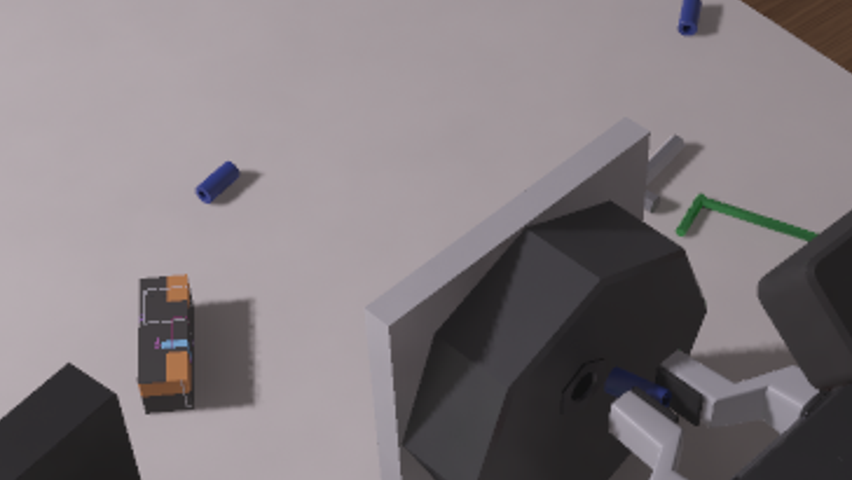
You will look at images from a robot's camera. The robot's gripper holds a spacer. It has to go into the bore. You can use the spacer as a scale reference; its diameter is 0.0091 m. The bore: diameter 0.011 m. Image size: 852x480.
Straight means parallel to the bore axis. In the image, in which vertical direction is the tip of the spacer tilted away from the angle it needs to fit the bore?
Down
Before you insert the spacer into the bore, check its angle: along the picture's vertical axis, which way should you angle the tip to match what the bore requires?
Up
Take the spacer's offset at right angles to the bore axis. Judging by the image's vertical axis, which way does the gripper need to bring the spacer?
Down
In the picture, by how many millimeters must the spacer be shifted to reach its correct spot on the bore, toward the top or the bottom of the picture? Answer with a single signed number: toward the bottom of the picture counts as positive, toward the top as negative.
+7.3 mm
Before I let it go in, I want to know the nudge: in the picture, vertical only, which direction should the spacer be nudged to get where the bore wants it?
Down
